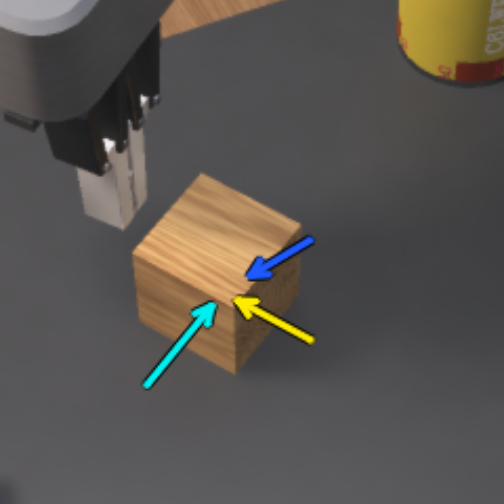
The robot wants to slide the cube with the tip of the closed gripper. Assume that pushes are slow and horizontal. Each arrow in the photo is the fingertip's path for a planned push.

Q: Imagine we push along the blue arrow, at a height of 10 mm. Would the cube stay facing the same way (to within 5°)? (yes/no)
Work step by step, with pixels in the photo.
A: The push goes from (310, 239) to (250, 275).
In the photo, it goes mostly left.
The center of mass is at (218, 274). Projected to the push's height, it's at (219, 295).
The push's line passes through the center of mass.
Pushing left, through the center of mass, slides it with almost no turn.
Answer: yes
